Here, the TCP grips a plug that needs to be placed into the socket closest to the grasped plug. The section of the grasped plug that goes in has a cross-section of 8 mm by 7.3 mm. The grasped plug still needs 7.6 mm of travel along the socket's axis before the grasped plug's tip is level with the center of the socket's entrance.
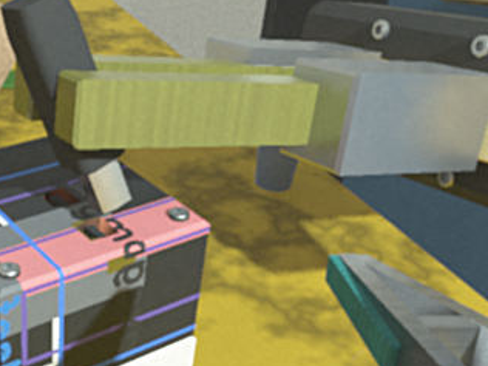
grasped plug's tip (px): (109, 203)
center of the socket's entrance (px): (96, 228)
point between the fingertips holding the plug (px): (41, 97)
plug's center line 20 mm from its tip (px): (80, 127)
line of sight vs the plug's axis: 64°
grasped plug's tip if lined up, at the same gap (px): (98, 201)
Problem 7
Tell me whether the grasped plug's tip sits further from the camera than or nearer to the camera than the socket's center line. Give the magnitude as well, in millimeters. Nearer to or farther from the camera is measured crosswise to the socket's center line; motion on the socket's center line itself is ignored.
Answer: 0.9 mm nearer
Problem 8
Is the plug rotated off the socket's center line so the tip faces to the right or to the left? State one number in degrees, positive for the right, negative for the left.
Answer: 22
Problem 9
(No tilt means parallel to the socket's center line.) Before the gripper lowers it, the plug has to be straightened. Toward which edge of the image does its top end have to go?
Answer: Right
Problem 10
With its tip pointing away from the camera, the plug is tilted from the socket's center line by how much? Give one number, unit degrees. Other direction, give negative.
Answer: -2
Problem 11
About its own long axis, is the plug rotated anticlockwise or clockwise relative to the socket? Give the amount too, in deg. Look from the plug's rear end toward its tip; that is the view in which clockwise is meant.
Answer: 1° anticlockwise
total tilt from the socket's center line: 22°
